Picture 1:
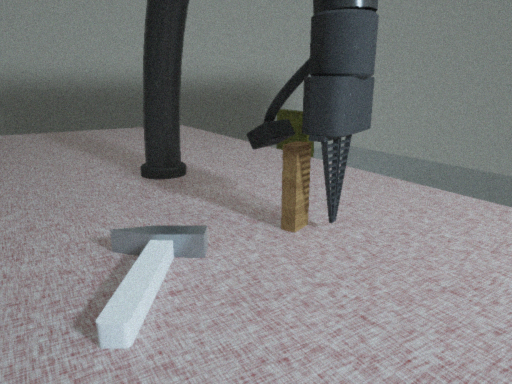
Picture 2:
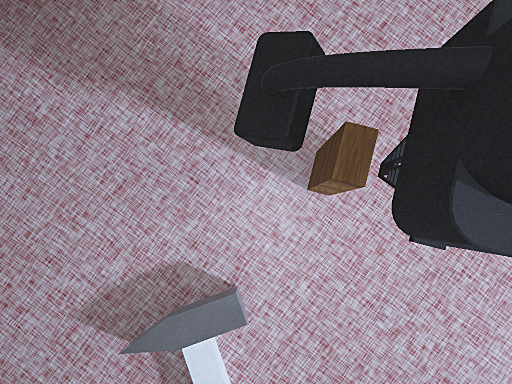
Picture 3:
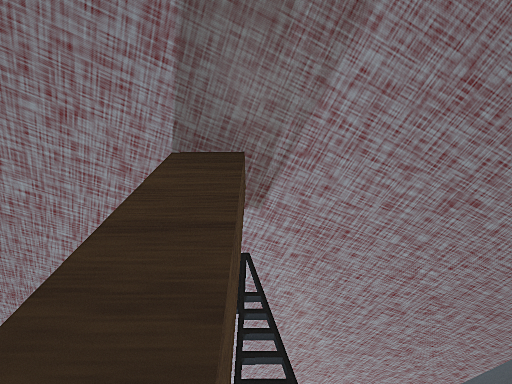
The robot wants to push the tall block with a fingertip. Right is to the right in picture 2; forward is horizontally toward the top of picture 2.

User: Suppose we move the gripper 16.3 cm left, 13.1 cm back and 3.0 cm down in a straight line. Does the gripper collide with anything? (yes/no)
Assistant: yes
